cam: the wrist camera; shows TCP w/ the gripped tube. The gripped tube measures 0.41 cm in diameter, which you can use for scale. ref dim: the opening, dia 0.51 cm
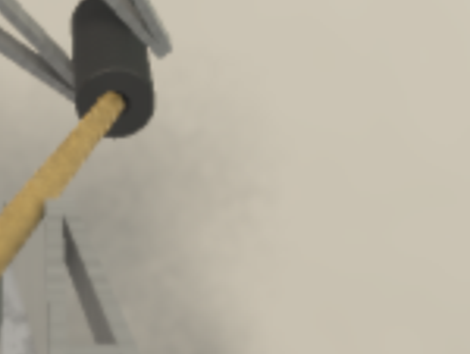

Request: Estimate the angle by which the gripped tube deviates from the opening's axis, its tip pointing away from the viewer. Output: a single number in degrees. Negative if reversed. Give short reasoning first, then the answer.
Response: Tip at (111, 104)
50 mm back along its center line: (68, 158)
If it were straight, that would be at (128, 275)
The difference has a component of 108.4 px toward the viewer
At about 6.22 px/mm, that's 108.4 / 6.22 = 17.4 mm
Its rear end leans asin(17.4 / 50) = 20° that way, so its tip points away from the viewer
=> 20

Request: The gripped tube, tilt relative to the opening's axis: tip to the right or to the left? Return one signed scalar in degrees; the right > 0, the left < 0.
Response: 7

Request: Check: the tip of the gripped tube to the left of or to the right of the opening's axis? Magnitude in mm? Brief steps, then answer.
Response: Tip at (111, 104), opening at (115, 104)
Gap along the axis ≈ 6.2 mm
Pushed straight in, it lands at (109, 87)
Its miss has a component of 4.4 px to the left
Scale that way ≈ 5.85 px/mm
Offset = 4.4 / 5.85 = 0.8 mm
=> Left, 0.8 mm

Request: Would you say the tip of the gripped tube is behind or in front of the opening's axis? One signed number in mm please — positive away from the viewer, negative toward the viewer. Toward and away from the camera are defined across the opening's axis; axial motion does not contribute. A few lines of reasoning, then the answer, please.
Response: Tip at (111, 104), opening at (115, 104)
Gap along the axis ≈ 6.2 mm
Pushed straight in, it lands at (109, 87)
Its miss has a component of 17.6 px toward the viewer
Scale that way ≈ 5.18 px/mm
Offset = 17.6 / 5.18 = 3.4 mm
=> -3.4

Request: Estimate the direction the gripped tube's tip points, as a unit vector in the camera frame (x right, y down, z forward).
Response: [0.11, -0.17, 0.98]
